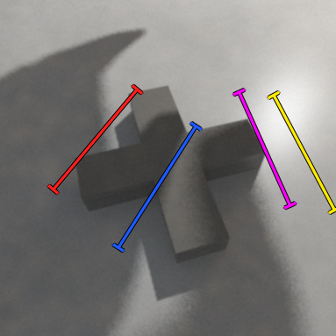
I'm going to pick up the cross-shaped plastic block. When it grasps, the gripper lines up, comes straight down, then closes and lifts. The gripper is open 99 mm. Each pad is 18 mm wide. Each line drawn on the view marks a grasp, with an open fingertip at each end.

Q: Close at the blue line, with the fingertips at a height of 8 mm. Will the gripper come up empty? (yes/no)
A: no
